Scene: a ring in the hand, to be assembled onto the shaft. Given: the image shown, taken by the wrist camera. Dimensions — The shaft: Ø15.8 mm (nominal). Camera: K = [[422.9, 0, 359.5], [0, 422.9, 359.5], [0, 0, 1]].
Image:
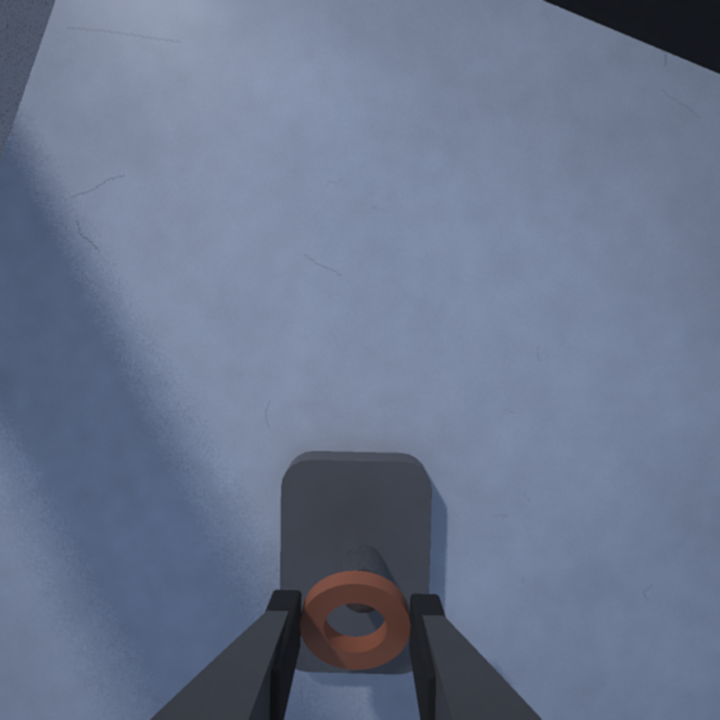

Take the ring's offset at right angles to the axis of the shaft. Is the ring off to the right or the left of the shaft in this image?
The left
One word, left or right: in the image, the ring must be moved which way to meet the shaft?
right
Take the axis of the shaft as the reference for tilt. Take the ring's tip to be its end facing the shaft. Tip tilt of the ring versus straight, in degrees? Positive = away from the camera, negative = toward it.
-13.3°
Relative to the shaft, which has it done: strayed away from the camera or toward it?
toward
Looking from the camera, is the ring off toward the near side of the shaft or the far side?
Near side
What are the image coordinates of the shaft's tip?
(362, 591)
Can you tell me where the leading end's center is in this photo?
(355, 613)
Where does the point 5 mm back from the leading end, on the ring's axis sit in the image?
(355, 627)
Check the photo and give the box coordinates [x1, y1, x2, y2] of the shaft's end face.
[340, 569, 385, 613]
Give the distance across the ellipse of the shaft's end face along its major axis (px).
45 px
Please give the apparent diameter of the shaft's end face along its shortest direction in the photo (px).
43 px
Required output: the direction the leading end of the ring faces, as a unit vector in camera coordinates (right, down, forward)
[0.01, -0.29, 0.96]
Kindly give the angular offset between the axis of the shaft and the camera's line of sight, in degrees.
31.9°
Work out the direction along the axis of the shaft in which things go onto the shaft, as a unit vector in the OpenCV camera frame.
[0.01, -0.06, 1.00]
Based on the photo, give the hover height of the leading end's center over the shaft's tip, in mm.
12.8 mm
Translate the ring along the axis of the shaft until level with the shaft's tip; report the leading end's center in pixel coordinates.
(356, 589)
